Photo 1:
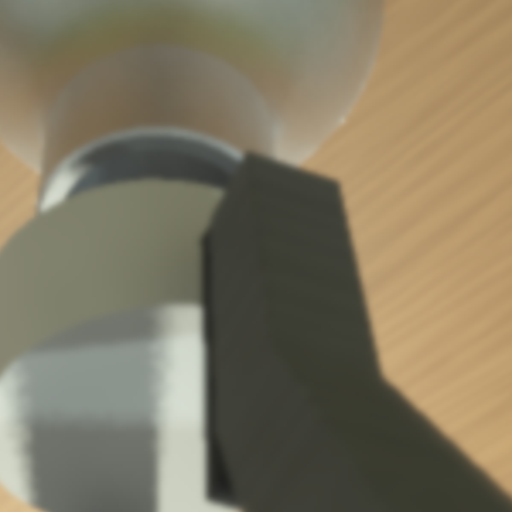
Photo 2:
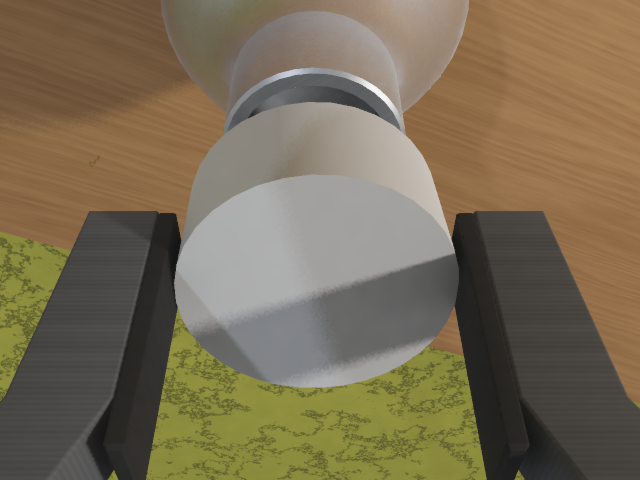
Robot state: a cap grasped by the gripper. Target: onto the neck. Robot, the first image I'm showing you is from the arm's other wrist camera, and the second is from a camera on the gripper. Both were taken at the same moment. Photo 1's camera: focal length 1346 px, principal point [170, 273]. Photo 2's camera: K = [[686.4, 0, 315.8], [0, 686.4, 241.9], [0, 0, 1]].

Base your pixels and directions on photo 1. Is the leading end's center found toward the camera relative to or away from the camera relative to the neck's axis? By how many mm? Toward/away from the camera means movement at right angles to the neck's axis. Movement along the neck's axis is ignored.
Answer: Toward, 0.6 mm
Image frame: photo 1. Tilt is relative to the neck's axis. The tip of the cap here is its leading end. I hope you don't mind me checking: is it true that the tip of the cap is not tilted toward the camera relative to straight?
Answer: No
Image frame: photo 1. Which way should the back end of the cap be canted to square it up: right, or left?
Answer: It should be canted left.
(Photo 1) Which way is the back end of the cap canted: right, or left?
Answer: It's canted right.
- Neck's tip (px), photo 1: [157, 232]
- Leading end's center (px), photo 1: [144, 301]
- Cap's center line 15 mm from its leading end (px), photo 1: [156, 408]
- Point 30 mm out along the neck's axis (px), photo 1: [154, 422]
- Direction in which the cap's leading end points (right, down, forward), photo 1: [-0.09, -0.70, 0.71]
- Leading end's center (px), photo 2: [313, 212]
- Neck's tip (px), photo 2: [314, 151]
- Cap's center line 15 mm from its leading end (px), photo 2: [316, 280]
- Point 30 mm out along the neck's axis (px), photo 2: [313, 297]
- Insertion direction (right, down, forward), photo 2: [0.00, -0.71, 0.71]
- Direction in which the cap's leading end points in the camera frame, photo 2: [-0.03, -0.61, 0.79]
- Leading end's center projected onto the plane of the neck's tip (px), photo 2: [313, 158]
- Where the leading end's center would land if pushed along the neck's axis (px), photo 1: [146, 228]
